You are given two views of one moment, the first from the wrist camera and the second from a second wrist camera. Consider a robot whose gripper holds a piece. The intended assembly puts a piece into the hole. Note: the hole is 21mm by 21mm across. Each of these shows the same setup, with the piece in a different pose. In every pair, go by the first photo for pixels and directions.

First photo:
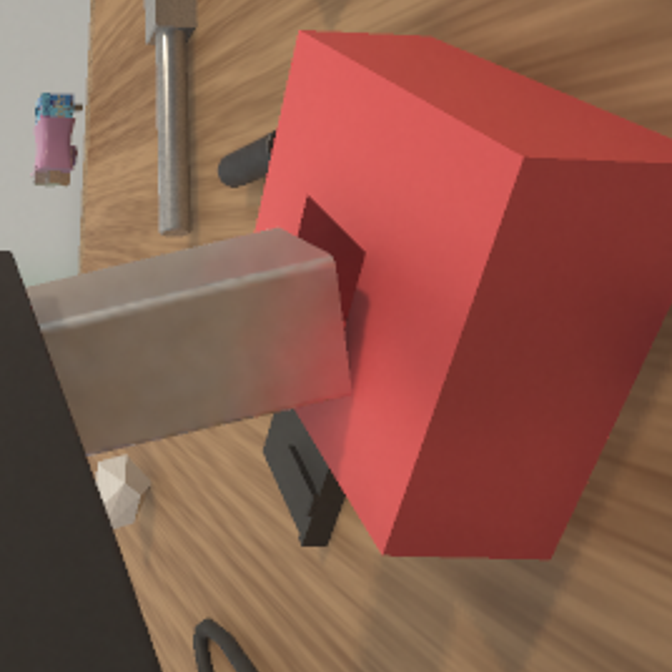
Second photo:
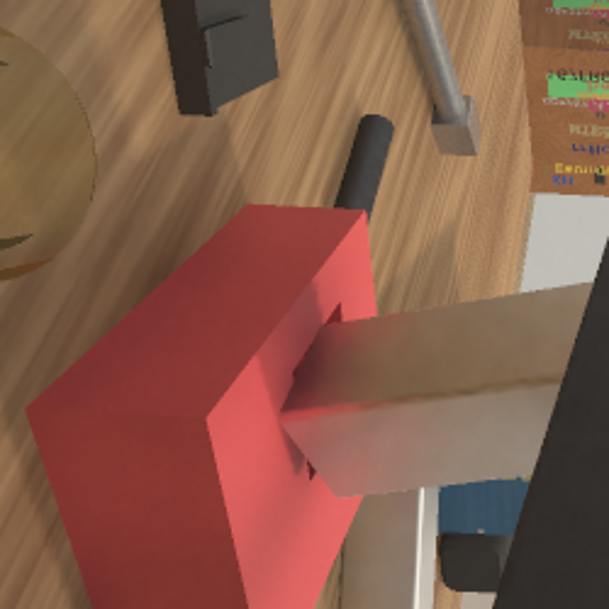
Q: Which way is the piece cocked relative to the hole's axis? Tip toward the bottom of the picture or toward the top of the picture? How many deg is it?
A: Up, 16°
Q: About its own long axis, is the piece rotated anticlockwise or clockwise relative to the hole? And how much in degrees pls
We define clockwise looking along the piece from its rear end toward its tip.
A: Anticlockwise, 12°
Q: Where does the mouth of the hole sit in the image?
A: (317, 286)
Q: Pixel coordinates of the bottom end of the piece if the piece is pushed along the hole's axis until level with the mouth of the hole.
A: (332, 308)

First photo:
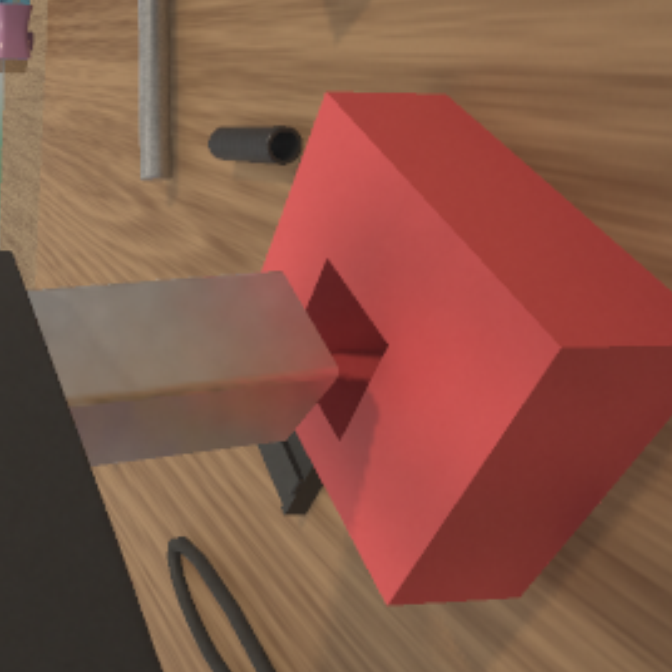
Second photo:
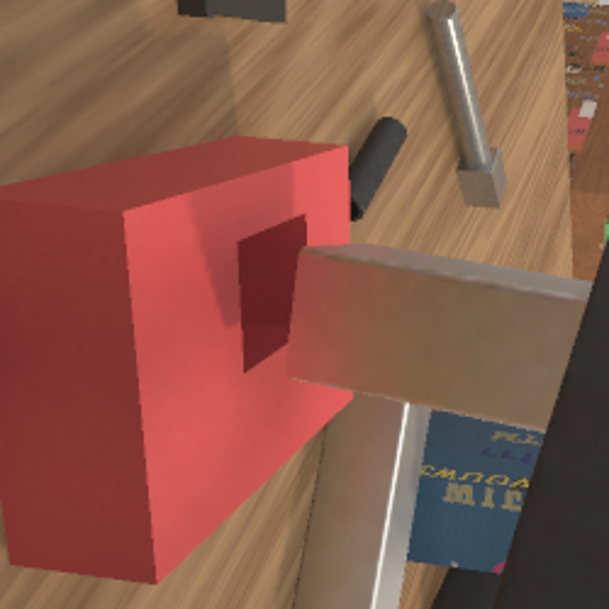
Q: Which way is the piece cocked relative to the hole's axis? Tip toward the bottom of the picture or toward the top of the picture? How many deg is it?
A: Up, 4°
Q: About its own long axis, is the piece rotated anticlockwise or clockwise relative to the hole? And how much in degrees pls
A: Clockwise, 11°
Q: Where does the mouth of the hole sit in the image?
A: (333, 348)
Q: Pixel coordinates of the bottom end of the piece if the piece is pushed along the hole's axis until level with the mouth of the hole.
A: (342, 355)

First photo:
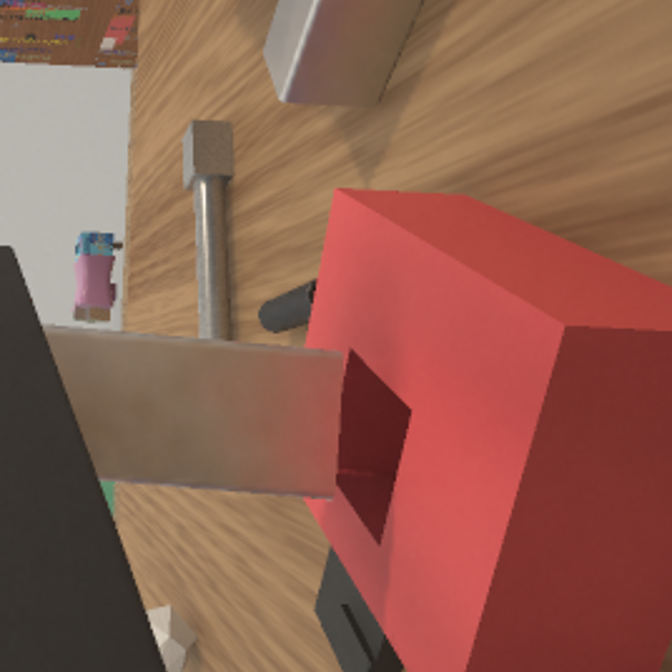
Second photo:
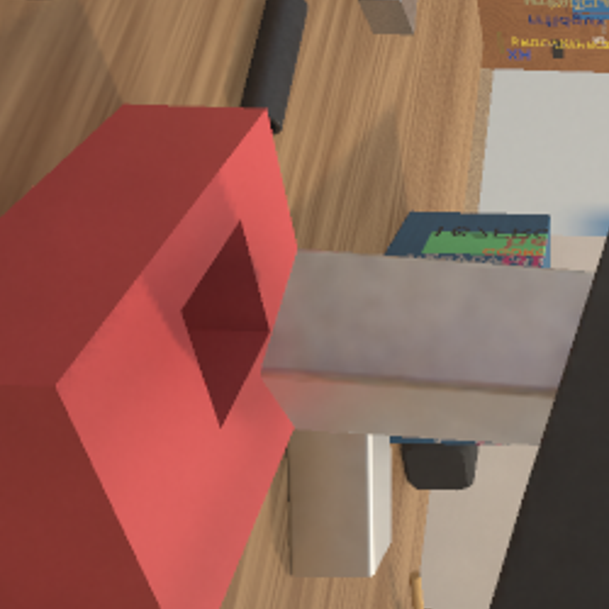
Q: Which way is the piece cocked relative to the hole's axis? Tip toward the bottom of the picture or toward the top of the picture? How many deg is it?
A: Down, 2°
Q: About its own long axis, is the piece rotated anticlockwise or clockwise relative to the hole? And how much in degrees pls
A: Anticlockwise, 22°
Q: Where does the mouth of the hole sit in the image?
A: (364, 442)
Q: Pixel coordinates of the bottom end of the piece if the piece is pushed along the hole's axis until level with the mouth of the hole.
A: (368, 422)

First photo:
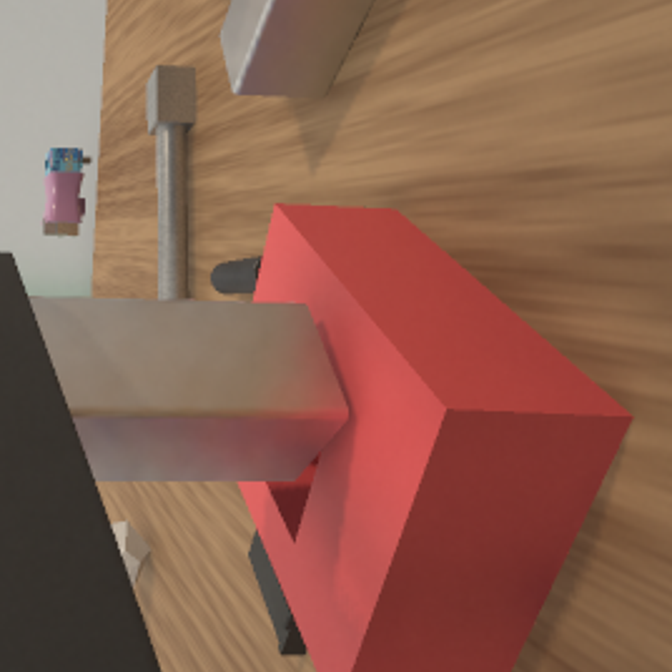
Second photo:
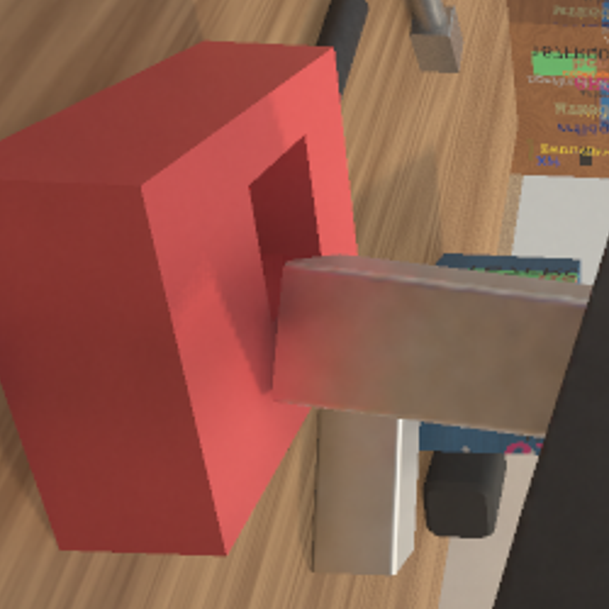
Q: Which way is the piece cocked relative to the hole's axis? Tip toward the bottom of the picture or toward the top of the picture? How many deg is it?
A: Up, 2°
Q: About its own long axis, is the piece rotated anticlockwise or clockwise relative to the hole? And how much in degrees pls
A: Clockwise, 23°
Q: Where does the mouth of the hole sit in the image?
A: (287, 448)
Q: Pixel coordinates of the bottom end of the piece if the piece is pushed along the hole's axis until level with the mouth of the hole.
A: (317, 393)

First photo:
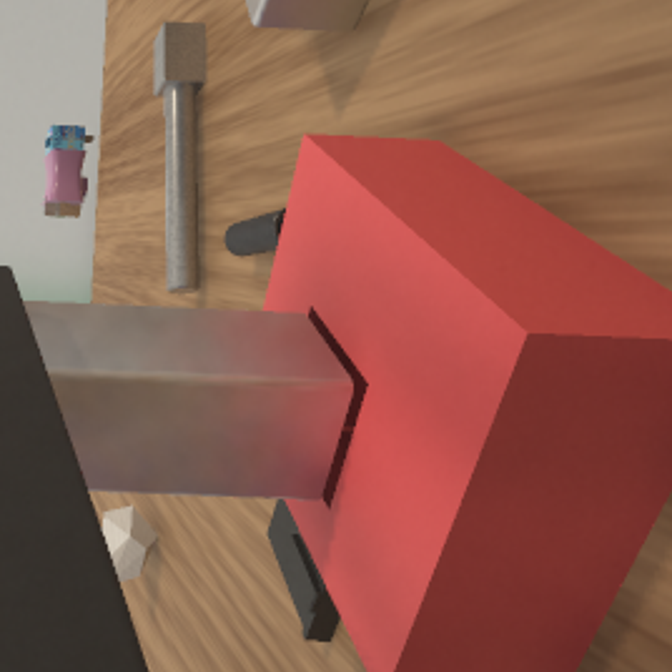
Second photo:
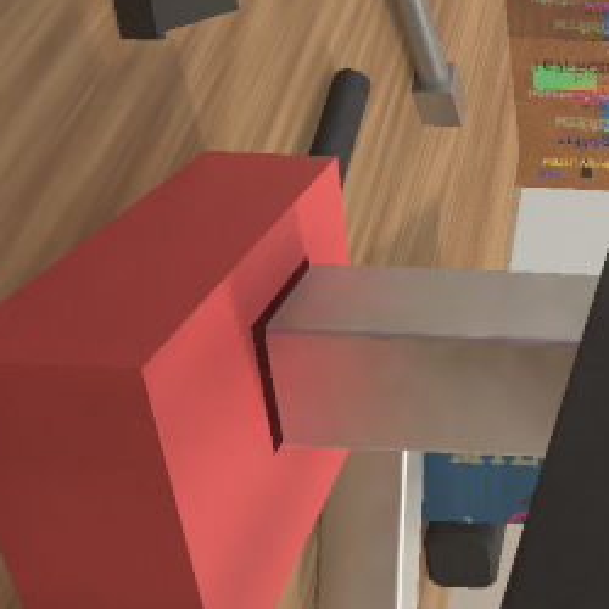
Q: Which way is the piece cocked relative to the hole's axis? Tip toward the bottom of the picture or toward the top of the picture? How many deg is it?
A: 0°
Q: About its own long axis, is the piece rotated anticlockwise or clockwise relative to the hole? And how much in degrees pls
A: 0°
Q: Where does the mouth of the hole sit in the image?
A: (319, 404)
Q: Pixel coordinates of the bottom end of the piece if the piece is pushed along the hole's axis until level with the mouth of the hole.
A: (319, 404)

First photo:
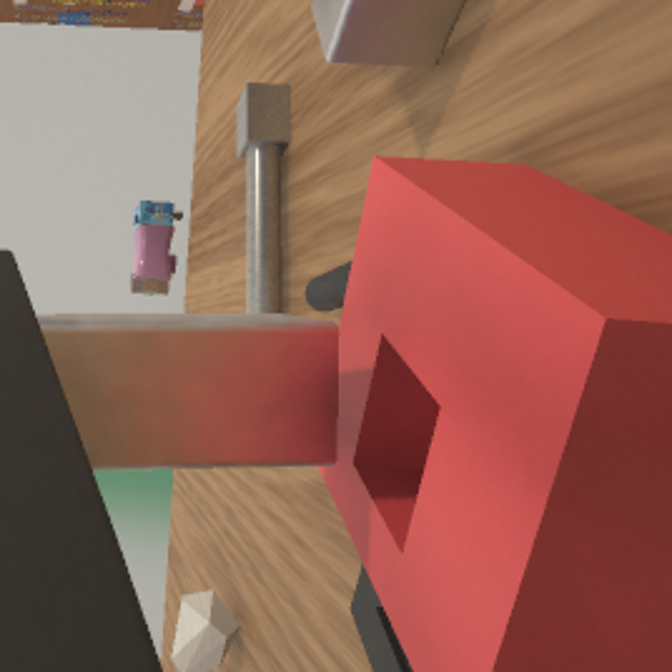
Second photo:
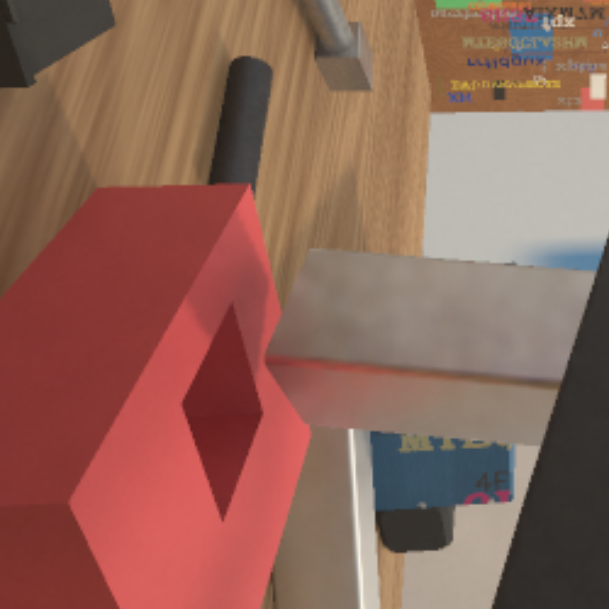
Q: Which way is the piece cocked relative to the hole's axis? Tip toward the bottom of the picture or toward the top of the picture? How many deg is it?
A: Up, 5°
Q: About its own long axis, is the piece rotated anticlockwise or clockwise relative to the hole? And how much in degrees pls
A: Anticlockwise, 20°
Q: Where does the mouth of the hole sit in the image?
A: (391, 438)
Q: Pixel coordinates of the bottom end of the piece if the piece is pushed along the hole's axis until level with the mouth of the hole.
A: (357, 389)
